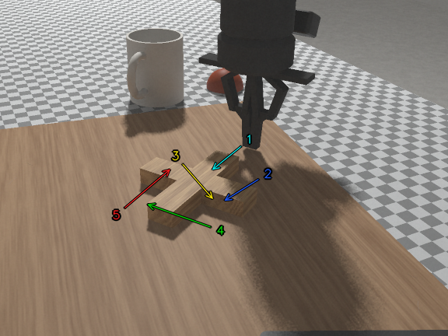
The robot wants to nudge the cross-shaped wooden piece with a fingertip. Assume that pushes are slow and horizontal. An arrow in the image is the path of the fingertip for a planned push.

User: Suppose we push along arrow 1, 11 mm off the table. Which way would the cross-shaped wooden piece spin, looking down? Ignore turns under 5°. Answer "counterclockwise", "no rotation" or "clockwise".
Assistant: no rotation
